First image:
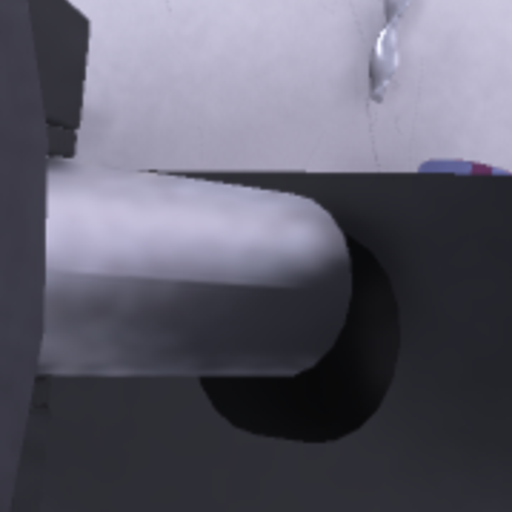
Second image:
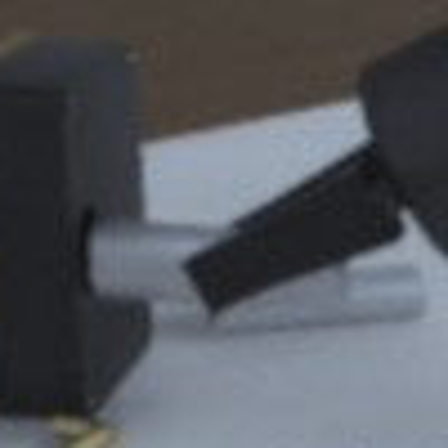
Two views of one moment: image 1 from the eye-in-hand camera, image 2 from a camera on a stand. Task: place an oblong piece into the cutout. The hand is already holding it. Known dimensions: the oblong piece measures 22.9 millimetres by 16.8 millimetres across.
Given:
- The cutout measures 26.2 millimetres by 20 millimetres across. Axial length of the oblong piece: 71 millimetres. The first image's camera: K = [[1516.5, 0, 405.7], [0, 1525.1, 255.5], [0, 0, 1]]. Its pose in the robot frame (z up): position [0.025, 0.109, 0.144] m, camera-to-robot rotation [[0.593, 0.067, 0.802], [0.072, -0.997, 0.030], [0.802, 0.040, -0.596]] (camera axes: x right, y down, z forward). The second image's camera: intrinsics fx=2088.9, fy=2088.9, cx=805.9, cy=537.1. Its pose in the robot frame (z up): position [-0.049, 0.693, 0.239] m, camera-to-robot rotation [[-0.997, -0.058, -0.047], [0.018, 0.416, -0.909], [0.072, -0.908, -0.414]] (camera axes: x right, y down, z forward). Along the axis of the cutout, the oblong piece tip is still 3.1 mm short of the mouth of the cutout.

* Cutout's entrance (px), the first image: [290, 333]
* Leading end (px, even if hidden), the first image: [264, 282]
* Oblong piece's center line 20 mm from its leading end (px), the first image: [104, 269]
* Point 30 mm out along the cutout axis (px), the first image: [42, 323]
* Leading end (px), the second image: [96, 258]
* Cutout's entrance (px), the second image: [89, 249]
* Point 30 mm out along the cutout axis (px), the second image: [194, 256]
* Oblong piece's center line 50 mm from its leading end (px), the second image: [271, 269]
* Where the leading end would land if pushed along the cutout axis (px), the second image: [85, 257]
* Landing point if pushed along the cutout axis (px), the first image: [286, 284]
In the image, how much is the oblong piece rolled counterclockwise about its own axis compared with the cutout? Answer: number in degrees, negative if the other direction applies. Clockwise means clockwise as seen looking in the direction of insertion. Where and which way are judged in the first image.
-2
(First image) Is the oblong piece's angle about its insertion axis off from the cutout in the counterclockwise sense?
No.
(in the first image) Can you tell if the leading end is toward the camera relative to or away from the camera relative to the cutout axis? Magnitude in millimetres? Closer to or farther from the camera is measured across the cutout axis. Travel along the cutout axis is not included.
Away, 1 mm
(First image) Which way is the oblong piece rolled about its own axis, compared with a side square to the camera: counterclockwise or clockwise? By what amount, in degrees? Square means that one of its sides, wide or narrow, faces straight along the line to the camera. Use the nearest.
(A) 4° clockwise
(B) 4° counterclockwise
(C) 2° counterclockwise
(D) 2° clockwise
D
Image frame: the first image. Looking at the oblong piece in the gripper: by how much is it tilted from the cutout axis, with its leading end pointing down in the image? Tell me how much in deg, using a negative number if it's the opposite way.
0
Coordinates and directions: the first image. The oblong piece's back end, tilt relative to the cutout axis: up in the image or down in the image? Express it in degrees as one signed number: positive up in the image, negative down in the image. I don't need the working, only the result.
0
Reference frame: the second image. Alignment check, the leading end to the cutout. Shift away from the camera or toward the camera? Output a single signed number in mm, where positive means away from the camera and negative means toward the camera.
4
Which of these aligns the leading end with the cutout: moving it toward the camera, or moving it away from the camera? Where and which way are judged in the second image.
Away
